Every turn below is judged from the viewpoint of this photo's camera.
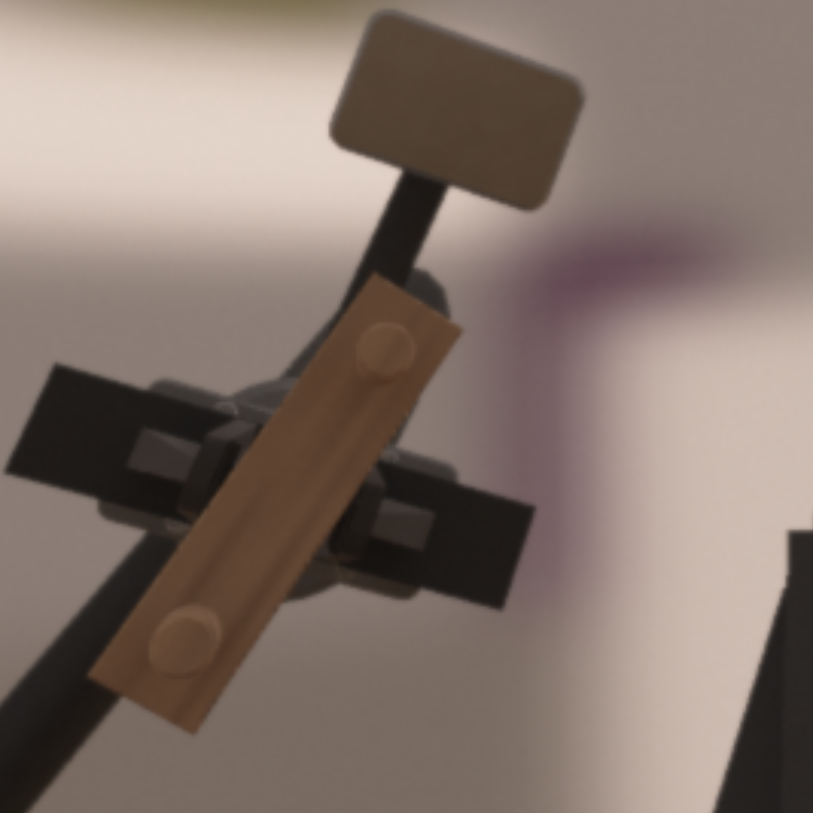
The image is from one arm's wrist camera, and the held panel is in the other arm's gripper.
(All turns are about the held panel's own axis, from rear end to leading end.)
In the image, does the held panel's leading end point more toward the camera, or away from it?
Toward

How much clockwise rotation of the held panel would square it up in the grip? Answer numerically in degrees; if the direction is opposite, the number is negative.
-14
